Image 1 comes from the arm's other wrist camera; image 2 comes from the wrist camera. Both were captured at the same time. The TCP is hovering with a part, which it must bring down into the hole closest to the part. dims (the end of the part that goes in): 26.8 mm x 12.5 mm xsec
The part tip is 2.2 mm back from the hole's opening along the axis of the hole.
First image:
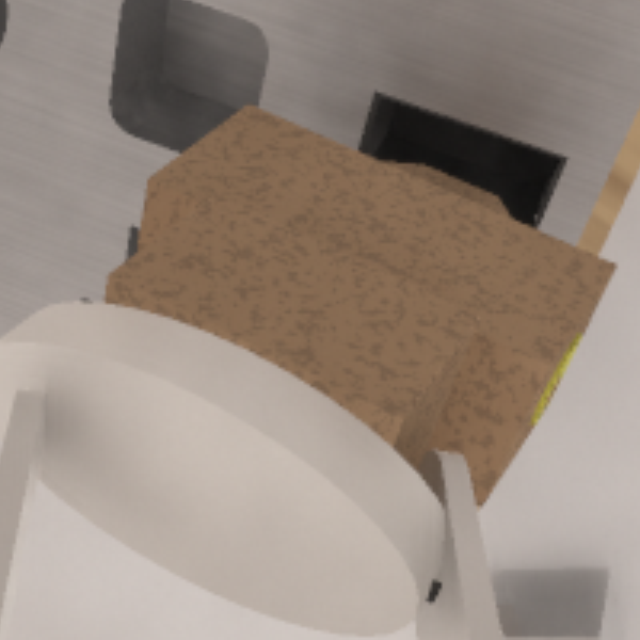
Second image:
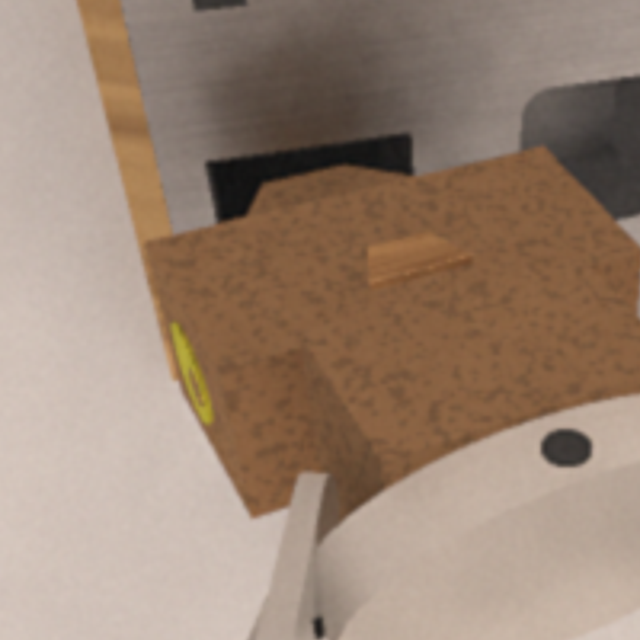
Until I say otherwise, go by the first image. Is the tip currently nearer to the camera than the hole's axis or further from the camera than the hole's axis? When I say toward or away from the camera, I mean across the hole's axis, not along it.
Further
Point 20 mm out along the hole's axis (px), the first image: (425, 229)
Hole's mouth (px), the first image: (452, 174)
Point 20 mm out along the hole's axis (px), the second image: (344, 266)
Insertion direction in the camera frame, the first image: [0.34, -0.60, 0.72]
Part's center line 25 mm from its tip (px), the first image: (396, 259)
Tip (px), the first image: (454, 197)
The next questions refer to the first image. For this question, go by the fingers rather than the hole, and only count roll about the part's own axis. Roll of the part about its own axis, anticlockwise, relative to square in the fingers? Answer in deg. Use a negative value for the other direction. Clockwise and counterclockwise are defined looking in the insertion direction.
0
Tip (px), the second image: (307, 192)
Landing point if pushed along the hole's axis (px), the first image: (457, 191)
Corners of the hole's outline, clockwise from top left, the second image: (212, 166), (405, 138), (411, 227), (229, 257)
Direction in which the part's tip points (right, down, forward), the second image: [-0.46, -0.65, 0.60]
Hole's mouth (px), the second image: (316, 198)
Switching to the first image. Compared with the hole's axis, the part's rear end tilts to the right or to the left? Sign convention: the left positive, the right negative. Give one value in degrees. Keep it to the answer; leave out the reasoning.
+9
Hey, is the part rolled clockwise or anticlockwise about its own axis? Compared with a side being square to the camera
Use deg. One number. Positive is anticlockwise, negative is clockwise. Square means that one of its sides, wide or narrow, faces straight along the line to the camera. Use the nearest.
+22
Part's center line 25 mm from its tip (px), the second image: (367, 274)
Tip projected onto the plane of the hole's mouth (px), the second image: (304, 185)
